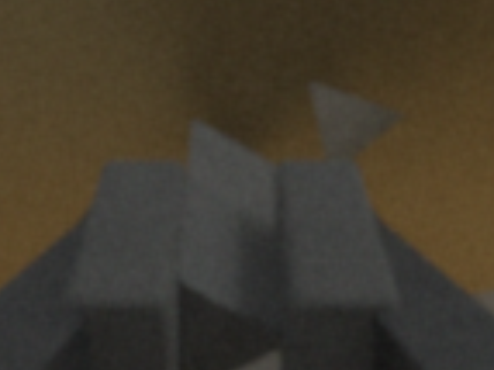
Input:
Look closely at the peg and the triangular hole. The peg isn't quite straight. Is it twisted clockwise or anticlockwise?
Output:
clockwise

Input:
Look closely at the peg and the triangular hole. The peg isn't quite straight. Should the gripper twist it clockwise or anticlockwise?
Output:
anticlockwise

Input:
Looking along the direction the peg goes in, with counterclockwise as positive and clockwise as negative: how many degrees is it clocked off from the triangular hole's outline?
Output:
-11.7°

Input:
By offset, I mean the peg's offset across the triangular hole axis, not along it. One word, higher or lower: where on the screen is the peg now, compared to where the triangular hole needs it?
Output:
lower

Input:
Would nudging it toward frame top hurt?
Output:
No

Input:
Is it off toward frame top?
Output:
No

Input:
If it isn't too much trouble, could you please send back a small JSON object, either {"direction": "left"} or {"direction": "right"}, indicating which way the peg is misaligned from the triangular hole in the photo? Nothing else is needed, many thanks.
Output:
{"direction": "left"}

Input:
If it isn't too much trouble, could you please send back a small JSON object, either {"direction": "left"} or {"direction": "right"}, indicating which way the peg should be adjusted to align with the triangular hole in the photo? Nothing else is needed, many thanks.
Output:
{"direction": "right"}

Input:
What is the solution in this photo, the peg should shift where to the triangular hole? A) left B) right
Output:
B

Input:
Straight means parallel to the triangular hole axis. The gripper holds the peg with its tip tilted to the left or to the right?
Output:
The tip is tilted to the left.

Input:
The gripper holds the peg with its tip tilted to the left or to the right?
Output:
The tip is tilted to the left.
